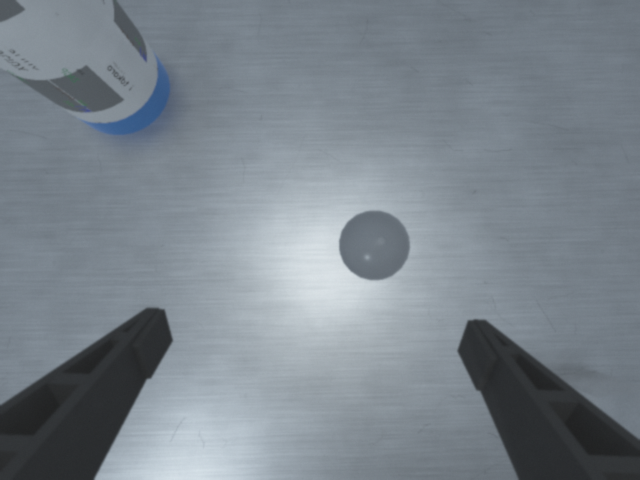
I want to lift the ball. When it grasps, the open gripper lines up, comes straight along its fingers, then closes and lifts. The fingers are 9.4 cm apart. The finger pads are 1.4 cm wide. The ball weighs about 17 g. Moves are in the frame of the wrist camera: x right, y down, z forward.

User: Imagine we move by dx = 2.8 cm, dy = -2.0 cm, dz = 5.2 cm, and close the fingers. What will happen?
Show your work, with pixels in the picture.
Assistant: Open fingertips: [278, 253] and [468, 260]
Their height above the table: 3.2 cm
Way in: clear.
The fingers overlap it by 0.4 cm from their tips.
They meet a corner or a slope.
That's too steep for friction to hold.
Answer: It slips out of the fingers as they lift.

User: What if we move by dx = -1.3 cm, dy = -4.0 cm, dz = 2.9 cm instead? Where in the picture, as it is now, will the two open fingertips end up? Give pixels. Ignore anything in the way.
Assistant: [173, 209] and [398, 218]

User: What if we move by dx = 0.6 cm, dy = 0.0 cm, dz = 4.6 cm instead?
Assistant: [230, 297] and [428, 304]

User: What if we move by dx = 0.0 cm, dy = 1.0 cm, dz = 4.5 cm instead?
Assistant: [217, 318] and [416, 325]

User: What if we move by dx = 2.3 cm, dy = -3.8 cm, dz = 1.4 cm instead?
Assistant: [250, 210] and [505, 220]
